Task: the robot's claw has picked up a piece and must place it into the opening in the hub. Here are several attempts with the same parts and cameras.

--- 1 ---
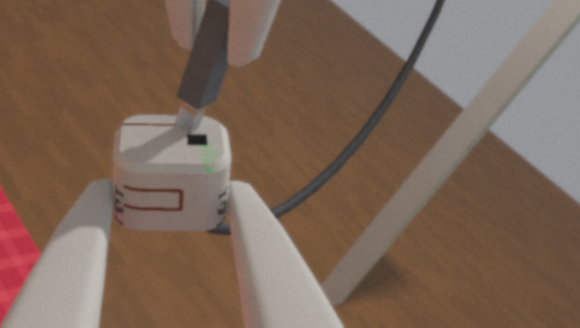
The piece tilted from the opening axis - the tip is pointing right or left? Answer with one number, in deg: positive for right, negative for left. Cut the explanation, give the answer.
-14
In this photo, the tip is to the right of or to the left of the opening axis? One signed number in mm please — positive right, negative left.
-2
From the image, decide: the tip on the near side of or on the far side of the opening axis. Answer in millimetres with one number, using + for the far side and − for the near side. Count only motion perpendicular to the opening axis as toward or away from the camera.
4
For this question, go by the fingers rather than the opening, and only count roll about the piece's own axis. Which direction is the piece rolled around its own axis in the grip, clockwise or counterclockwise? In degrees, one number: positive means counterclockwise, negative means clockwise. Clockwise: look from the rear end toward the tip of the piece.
1
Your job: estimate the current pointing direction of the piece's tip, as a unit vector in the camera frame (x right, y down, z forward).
[-0.27, 0.86, 0.43]

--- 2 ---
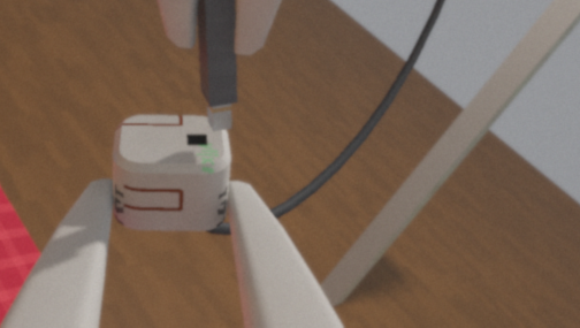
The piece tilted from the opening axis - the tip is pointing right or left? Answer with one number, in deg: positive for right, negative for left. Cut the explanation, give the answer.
5
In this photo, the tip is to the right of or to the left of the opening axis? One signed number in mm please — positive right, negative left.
5
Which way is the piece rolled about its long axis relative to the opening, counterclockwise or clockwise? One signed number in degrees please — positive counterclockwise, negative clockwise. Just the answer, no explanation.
12
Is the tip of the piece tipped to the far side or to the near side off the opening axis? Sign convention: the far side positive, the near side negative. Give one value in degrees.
1
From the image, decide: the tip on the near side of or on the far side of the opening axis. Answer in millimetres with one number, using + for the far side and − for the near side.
0
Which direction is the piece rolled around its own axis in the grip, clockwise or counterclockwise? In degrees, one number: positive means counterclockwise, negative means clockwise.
25
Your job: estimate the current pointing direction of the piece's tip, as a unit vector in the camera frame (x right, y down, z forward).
[0.06, 0.90, 0.44]

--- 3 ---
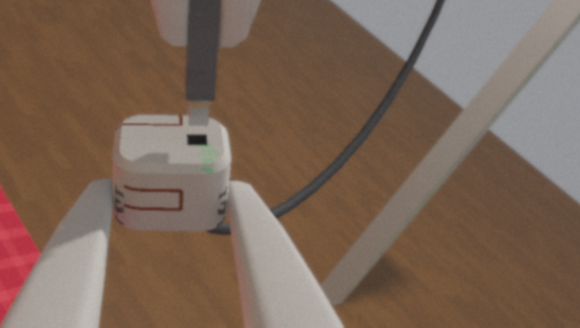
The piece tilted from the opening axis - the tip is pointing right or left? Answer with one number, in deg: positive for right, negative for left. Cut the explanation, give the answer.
0
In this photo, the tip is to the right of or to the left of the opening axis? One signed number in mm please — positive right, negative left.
0
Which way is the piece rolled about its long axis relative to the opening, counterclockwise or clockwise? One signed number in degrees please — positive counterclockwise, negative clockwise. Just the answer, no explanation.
0
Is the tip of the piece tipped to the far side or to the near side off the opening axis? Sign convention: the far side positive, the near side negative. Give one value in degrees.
0
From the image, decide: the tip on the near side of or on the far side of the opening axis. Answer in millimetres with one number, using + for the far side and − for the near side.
0
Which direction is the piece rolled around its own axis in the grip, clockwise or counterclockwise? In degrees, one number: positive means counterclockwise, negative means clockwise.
0
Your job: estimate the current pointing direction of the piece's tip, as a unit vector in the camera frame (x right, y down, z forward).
[-0.03, 0.90, 0.44]

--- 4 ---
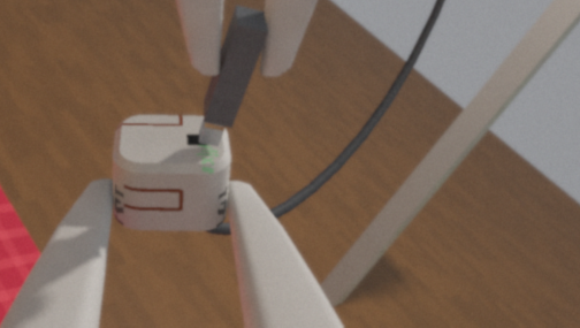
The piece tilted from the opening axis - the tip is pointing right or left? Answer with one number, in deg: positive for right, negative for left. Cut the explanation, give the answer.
-13
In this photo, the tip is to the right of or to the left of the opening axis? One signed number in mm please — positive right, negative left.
2
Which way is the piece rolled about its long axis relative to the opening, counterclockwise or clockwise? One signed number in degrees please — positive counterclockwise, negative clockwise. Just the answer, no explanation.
-2
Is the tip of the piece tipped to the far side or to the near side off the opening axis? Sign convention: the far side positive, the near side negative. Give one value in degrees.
8
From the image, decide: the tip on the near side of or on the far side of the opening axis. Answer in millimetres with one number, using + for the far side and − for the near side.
-2
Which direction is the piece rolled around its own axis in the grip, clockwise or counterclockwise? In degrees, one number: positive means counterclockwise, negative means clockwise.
-3
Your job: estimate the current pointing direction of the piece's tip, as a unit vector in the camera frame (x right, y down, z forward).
[-0.23, 0.80, 0.56]

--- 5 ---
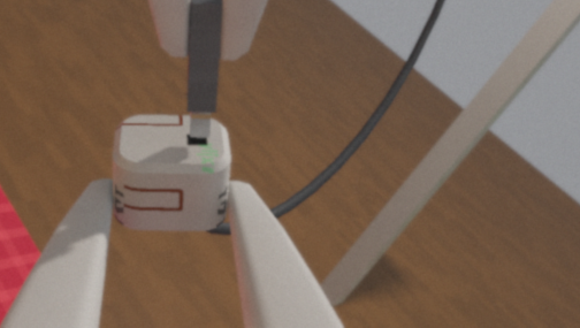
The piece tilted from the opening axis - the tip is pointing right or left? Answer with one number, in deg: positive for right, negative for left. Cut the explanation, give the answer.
0
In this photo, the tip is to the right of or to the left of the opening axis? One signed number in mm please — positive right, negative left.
0
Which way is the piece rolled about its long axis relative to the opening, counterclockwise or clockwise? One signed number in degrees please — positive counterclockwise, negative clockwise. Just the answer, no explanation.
-1
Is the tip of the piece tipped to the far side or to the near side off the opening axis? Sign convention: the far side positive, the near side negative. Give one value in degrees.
0
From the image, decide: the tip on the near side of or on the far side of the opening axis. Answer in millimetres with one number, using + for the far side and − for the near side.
-1
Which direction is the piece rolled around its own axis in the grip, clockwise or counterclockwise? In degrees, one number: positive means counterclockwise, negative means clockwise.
4
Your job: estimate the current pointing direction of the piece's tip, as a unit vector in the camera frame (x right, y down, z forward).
[-0.03, 0.90, 0.44]
